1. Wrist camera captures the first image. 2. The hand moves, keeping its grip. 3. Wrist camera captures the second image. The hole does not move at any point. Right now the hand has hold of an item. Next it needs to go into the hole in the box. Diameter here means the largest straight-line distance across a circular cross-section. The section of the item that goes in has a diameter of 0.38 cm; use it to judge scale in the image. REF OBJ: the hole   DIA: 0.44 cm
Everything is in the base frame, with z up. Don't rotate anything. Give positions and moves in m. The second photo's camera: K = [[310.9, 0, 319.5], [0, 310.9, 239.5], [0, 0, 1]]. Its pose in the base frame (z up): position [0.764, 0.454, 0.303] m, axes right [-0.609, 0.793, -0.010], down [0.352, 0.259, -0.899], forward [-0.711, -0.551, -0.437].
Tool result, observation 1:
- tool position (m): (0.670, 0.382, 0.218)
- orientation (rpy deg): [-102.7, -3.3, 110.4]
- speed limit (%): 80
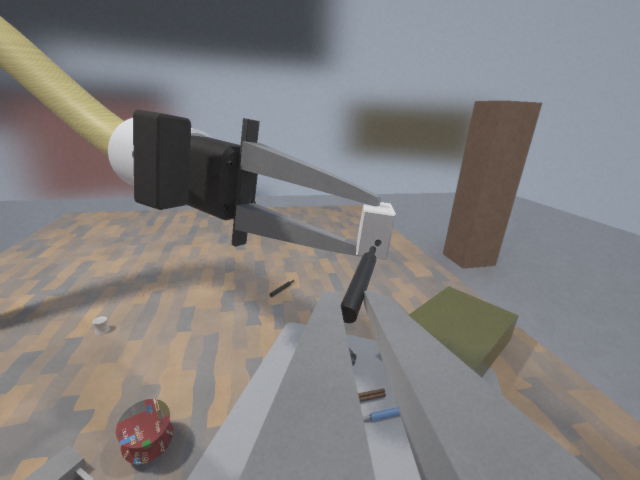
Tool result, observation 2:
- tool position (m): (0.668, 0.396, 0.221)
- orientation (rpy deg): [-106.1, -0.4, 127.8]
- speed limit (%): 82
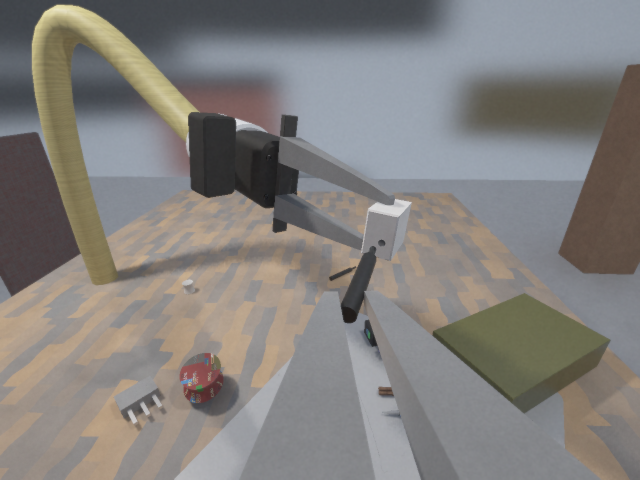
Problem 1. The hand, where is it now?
(0.668, 0.396, 0.221)

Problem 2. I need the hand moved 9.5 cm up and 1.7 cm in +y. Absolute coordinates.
(0.668, 0.413, 0.316)
